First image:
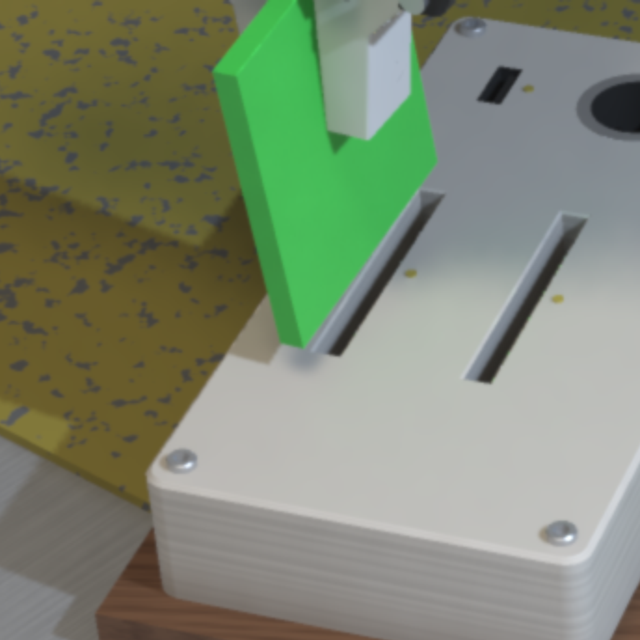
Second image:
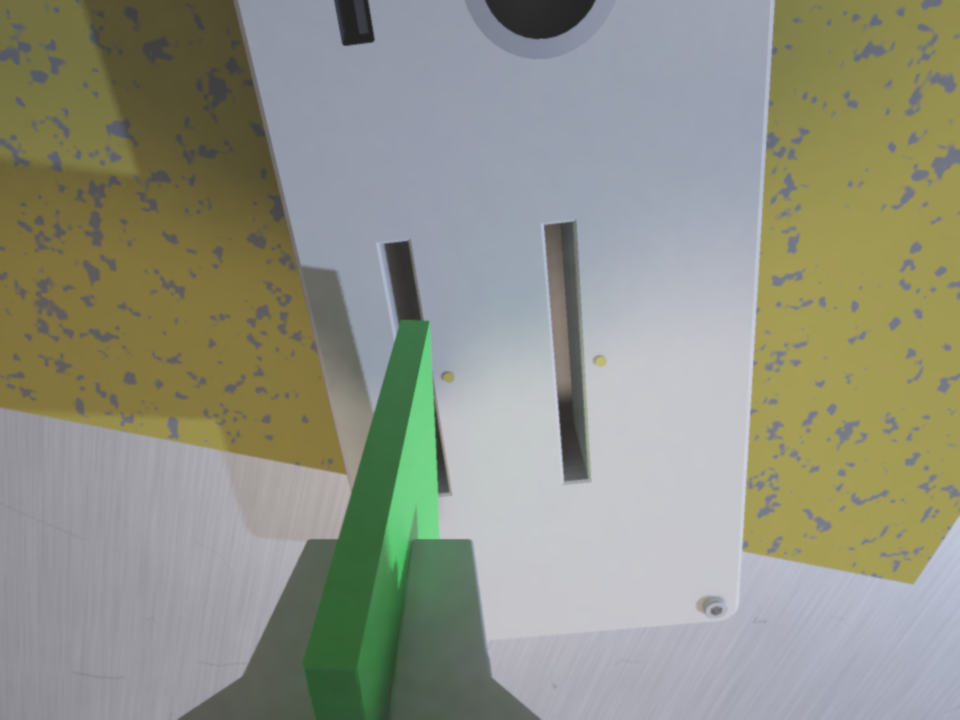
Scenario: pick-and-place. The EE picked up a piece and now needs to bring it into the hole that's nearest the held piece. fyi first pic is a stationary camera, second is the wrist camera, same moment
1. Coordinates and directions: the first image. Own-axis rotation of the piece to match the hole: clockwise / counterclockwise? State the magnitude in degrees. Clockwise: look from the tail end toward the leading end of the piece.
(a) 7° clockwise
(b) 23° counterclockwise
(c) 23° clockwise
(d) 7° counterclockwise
d
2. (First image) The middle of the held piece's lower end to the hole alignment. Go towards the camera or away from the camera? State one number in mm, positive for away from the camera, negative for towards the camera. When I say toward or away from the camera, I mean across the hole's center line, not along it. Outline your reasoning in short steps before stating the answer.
The first image: leading end at [361, 251], hole at [380, 269]
The second image: leading end at [422, 447], hole at [417, 380]
Let g be the gap along the axis, d the offset away from the first image's camera, and s the offset to the right in the first image
s ≈ -3.0 mm
In the first image it looks 3.2 mm out along the axis: 0.82 g + 0.57 d = 3.2
In the second image it looks 11.1 mm out along the axis: 0.46 g - 0.66 d - 0.6 s = 11.1
Solving: g = 9.2 mm, d = -7.7 mm
So: 7.7
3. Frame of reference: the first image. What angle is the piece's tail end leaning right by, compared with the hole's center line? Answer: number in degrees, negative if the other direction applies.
-6
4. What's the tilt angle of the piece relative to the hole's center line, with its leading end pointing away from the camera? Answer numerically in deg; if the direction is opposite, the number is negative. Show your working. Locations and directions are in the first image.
If it were straight, the piece would be seen about 55° from end-on
It's seen about 50° from end-on
Its tail end leans 55 - 50 = 5° towards the camera, so its leading end points away from the camera
So: 5
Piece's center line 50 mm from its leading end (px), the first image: [307, 11]
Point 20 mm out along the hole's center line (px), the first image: [371, 171]
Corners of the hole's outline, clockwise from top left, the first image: [419, 188], [444, 192], [339, 355], [313, 350]
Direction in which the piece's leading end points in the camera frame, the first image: [0.11, 0.68, 0.73]
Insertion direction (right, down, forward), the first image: [0.02, 0.75, 0.66]
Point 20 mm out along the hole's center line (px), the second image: [406, 440]
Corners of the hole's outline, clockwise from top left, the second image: [379, 244], [408, 241], [449, 494], [425, 496]
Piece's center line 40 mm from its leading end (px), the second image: [385, 663]
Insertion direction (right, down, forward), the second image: [0.00, -0.42, 0.91]
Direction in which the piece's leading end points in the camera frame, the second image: [0.04, -0.53, 0.85]
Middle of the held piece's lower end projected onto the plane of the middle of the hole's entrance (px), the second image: [426, 420]
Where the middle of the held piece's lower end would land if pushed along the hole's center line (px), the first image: [365, 296]
